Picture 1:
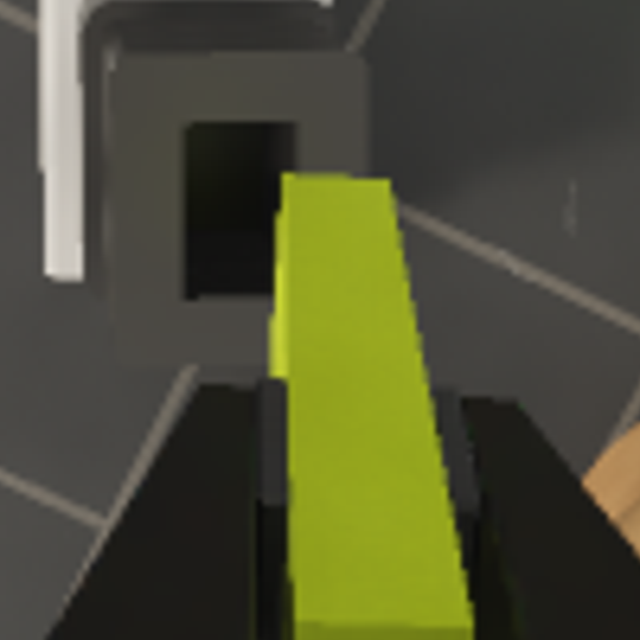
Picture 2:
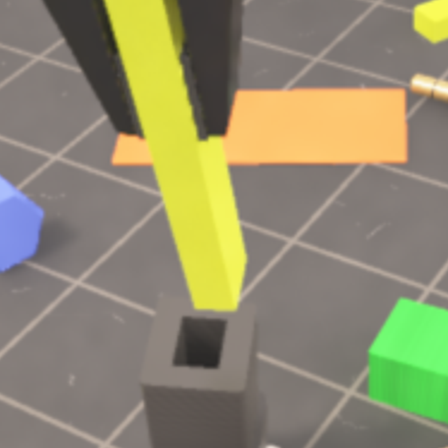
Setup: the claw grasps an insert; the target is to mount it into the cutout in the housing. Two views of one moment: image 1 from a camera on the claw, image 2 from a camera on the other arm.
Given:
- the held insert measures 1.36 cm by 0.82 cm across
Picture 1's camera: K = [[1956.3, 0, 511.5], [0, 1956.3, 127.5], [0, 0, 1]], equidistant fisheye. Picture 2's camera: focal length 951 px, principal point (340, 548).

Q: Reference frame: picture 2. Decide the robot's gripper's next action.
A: Tilt the insert's rear end 8 degrees right and 7 degrees away from the camera, pivoting on its leading end. Turn it 3 degrees counterclockwise, as seen from its rear end. Move the insert 0.0052 m left and 0.0015 m away from the camera. Then guide it straight in.

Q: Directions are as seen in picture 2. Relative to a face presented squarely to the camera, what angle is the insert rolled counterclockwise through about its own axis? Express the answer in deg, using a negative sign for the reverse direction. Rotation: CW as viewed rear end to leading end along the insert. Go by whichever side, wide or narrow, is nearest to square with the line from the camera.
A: -20

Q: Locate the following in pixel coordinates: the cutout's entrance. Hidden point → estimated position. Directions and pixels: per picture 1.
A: (239, 211)

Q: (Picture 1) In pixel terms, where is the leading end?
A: (329, 259)

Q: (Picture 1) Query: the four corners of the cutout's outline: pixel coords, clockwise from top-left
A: (180, 123), (298, 121), (297, 296), (182, 299)

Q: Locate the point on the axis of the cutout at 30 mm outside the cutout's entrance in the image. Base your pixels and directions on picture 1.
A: (280, 291)

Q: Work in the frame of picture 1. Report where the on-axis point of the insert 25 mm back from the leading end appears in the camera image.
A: (340, 389)

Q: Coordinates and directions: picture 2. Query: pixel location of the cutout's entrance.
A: (200, 342)

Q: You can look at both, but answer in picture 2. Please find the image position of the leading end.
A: (221, 283)

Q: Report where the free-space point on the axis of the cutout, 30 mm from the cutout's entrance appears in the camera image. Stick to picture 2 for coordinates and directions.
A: (190, 226)

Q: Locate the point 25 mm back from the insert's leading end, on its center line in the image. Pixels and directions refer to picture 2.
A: (196, 186)

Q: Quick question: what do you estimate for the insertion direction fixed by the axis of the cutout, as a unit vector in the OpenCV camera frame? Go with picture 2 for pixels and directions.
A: [-0.06, 0.56, 0.83]

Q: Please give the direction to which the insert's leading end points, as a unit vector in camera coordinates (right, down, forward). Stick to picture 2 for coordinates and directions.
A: [0.06, 0.45, 0.89]

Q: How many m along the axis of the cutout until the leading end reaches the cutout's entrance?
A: 0.0172 m

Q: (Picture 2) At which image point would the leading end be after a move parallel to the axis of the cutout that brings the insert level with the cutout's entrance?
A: (224, 346)

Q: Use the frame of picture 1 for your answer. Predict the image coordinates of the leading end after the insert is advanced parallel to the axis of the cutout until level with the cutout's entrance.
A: (301, 216)
